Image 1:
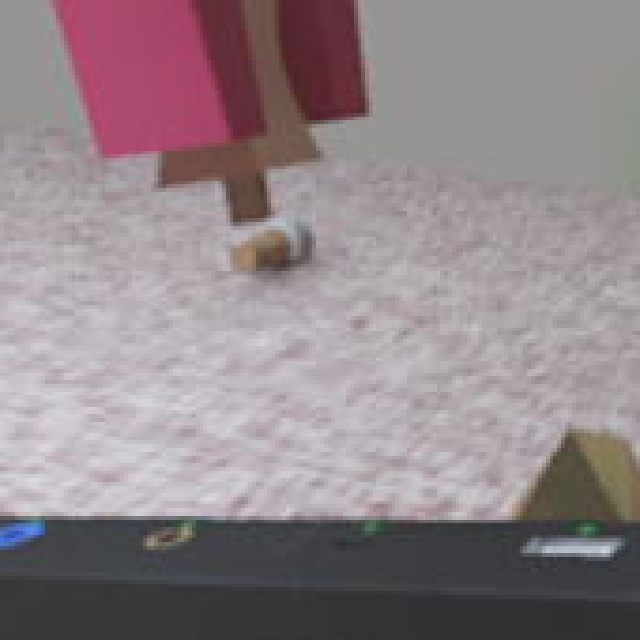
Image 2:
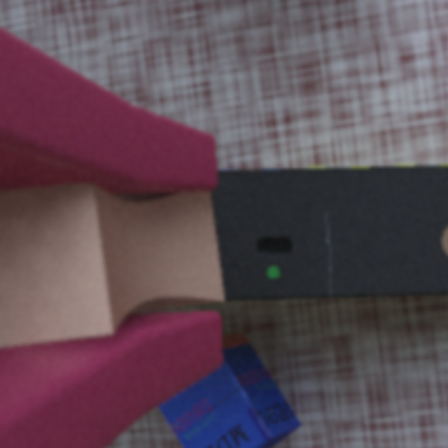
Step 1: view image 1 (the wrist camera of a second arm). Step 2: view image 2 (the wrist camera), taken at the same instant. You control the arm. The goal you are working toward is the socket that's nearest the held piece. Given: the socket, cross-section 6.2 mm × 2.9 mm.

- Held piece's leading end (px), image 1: [252, 222]
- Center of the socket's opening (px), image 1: [352, 541]
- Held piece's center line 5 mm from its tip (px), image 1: [244, 182]
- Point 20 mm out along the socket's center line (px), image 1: [323, 398]
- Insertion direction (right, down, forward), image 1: [0.16, 0.96, 0.22]
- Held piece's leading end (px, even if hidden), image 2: [176, 245]
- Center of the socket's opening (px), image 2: [273, 246]
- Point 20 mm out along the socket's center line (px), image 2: [225, 252]
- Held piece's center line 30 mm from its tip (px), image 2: [42, 264]
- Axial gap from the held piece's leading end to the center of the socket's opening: 44.0 mm
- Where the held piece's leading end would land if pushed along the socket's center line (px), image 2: [294, 233]
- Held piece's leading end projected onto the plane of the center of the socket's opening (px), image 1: [321, 547]

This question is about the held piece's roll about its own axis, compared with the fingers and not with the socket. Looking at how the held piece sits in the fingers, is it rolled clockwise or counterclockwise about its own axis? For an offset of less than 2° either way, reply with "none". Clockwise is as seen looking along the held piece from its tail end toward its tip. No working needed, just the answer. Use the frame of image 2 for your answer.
Counterclockwise

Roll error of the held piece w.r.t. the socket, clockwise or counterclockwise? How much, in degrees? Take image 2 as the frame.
Counterclockwise, 5.4°

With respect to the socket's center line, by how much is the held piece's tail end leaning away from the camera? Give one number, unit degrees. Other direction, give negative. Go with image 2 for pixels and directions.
-0.6

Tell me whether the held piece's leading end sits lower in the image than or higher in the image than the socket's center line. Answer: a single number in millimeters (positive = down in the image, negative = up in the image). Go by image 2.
-1.8

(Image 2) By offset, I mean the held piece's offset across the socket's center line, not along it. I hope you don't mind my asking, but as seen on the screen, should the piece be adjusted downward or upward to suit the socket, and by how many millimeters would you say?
Downward, 1.8 mm

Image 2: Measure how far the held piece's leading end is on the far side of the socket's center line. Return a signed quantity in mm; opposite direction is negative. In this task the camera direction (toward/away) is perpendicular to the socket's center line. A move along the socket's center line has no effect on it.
-3.8

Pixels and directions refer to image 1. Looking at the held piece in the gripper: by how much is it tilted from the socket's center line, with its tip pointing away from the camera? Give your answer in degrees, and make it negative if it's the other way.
-1.1
